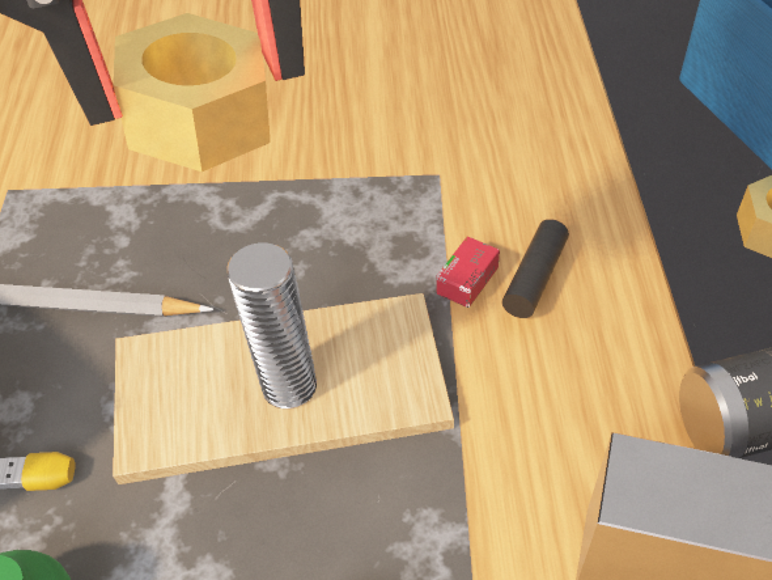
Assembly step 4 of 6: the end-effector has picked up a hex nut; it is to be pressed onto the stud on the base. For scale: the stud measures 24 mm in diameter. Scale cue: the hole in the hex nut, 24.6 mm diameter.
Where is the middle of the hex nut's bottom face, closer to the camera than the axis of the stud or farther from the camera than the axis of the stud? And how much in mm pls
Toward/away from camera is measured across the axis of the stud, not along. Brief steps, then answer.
Bottom at (199, 122), stud at (259, 265)
Gap along the axis ≈ 67.5 mm
Pushed straight on, it lands at (243, 279)
Its miss has a component of 10.2 px closer to the camera
Scale that way ≈ 2.09 px/mm
Offset = 10.2 / 2.09 = 4.9 mm
=> Closer, 4.9 mm
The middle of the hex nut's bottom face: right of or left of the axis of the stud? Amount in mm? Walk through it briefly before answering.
Bottom at (199, 122), stud at (259, 265)
Gap along the axis ≈ 67.5 mm
Pushed straight on, it lands at (243, 279)
Its miss has a component of 19.1 px left
Scale that way ≈ 2.88 px/mm
Offset = 19.1 / 2.88 = 6.6 mm
=> Left, 6.6 mm
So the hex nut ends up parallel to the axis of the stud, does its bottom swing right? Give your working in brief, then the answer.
Bottom at (199, 122)
20 mm back along its center line: (189, 59)
If it were straight, that would be at (182, 61)
The difference has a component of 7.5 px right
At about 3.81 px/mm, that's 7.5 / 3.81 = 2.0 mm
Its top leans asin(2.0 / 20) = 6° that way, so its bottom points left
=> Yes
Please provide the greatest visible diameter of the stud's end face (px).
62 px
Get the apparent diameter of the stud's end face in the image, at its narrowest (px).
45 px
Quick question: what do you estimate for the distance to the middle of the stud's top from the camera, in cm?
31.7 cm
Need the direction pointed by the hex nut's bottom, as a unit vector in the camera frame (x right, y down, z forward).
[-0.10, 0.60, 0.79]
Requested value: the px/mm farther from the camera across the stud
2.1
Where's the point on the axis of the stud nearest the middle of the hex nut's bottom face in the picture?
(219, 107)
